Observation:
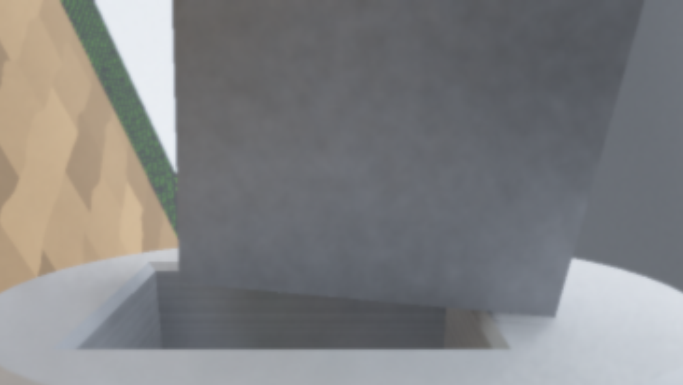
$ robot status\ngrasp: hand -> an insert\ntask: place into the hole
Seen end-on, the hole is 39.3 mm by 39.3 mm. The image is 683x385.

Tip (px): (366, 226)
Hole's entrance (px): (293, 296)
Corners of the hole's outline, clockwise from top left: (66, 345), (154, 263), (448, 263), (498, 345)
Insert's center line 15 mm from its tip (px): (382, 92)
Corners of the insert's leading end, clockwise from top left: (225, 158), (502, 186), (555, 317), (179, 282)
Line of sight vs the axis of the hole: 77 degrees
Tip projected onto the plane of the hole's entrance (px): (366, 281)
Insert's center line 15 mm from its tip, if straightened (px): (368, 87)
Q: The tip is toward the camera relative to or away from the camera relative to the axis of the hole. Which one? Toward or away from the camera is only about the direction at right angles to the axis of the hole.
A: Away
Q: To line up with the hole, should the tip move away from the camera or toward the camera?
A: Toward
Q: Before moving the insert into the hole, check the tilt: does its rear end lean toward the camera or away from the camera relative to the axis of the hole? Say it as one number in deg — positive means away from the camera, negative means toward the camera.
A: -14
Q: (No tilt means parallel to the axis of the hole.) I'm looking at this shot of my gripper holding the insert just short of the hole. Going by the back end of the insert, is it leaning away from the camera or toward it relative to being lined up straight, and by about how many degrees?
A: Toward the camera, 14°
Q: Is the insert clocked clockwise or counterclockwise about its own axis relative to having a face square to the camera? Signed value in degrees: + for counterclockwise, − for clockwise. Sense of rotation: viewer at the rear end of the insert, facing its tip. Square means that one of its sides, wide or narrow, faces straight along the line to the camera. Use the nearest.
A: 3
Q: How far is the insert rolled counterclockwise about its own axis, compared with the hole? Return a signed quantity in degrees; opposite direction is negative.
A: 0
